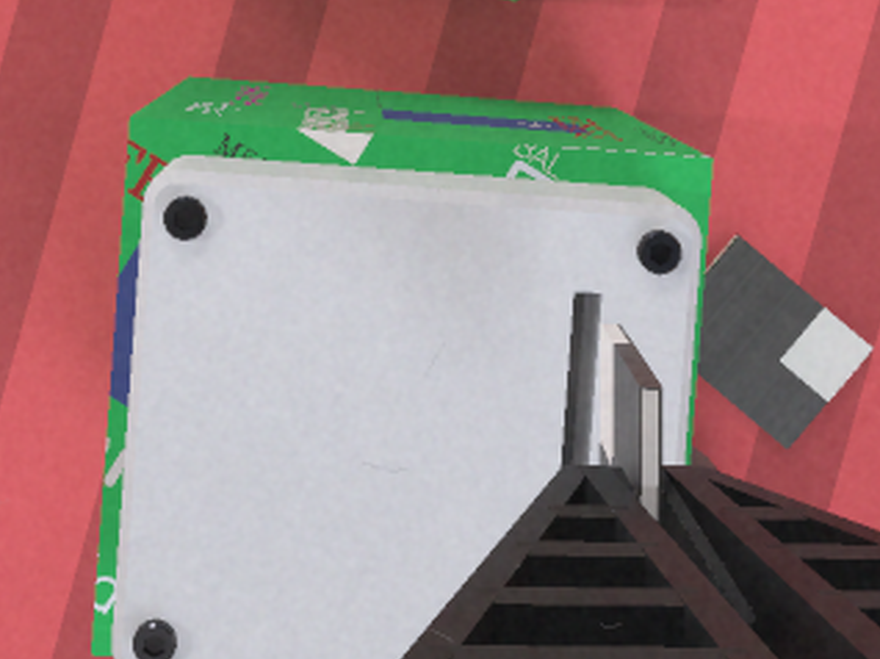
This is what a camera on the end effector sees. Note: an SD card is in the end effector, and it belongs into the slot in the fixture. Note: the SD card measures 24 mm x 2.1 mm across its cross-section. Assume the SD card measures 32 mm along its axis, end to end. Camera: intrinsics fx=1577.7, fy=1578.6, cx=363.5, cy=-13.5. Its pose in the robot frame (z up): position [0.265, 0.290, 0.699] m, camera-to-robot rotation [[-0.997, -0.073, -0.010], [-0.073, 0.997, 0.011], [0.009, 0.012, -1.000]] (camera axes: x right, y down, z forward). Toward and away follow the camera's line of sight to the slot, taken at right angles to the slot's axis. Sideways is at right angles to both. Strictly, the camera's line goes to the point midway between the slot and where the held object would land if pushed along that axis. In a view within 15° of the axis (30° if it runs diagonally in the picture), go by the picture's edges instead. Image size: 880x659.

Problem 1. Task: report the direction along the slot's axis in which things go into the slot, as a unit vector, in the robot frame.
[0.00, 0.00, -1.00]
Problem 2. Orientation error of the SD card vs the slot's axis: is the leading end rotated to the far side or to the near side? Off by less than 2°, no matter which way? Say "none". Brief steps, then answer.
If it were straight, the SD card would be seen about 19° from end-on
It's seen about 15° from end-on
Its rear end leans 19 - 15 = 4° to the near side, so its leading end points to the far side
Answer: far side
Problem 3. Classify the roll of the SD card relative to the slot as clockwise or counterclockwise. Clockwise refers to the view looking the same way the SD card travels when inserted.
counterclockwise
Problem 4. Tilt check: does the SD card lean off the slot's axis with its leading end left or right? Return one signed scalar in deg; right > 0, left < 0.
1
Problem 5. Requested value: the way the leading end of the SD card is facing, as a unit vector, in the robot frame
[-0.05, 0.04, -1.00]
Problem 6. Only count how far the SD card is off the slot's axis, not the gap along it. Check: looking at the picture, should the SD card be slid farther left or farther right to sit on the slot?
Farther left
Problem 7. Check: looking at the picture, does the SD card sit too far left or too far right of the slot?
Too far right
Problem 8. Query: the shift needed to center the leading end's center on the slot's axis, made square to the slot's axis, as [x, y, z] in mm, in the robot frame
[0.4, 1.1, 0.0]
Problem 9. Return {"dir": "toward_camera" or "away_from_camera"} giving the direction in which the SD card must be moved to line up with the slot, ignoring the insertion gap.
{"dir": "away_from_camera"}
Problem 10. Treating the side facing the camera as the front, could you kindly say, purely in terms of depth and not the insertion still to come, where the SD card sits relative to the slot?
In front of it
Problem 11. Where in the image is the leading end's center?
[609, 433]
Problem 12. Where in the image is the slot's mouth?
[580, 395]
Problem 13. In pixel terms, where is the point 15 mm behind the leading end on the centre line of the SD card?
[626, 470]
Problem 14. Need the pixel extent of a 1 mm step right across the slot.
8.2
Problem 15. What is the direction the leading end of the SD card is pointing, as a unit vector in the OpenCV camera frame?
[0.04, 0.03, 1.00]
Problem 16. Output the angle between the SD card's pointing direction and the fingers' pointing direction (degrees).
4°
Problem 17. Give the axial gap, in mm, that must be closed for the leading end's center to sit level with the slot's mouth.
18.9 mm
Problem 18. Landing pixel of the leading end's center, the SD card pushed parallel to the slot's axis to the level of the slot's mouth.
[583, 387]
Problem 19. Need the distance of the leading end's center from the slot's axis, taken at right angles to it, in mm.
1.1 mm
